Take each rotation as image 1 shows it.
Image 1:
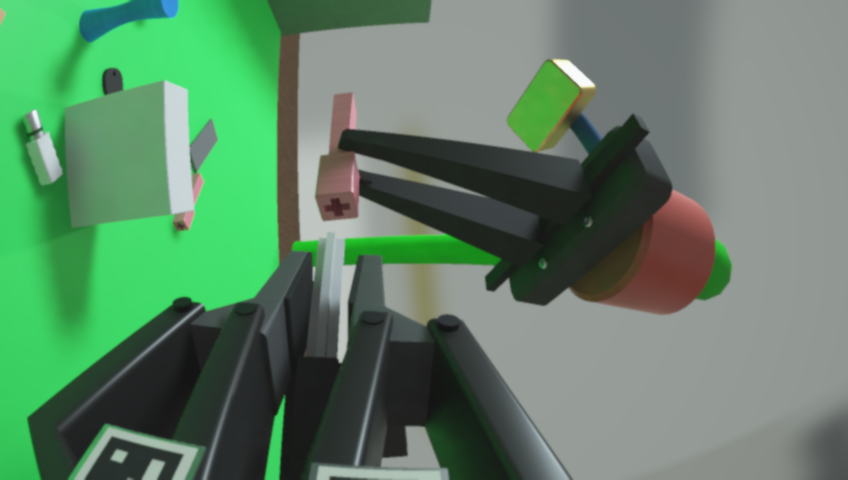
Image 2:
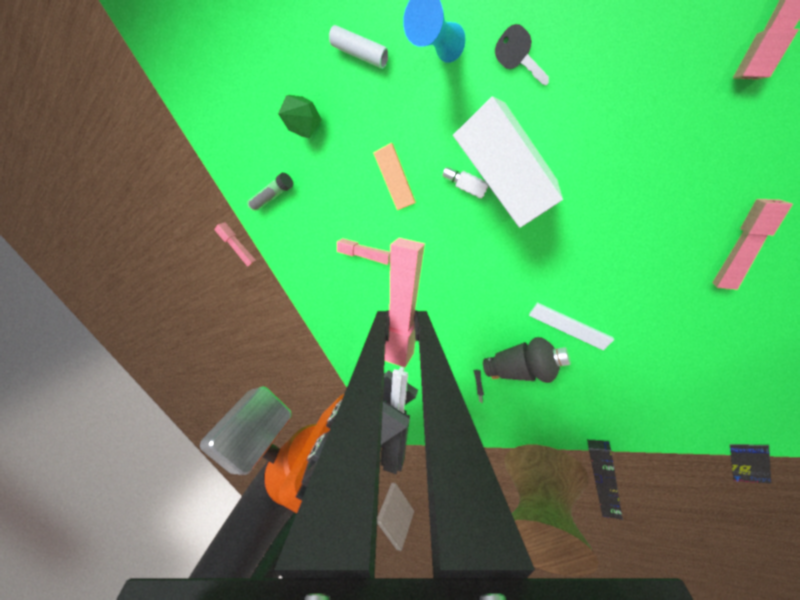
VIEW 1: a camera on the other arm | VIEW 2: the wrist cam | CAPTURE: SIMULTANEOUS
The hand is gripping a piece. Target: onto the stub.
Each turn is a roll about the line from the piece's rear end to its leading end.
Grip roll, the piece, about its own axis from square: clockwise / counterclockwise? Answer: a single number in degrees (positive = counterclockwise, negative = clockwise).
24

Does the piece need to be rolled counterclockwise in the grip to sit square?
no

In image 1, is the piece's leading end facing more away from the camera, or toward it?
toward
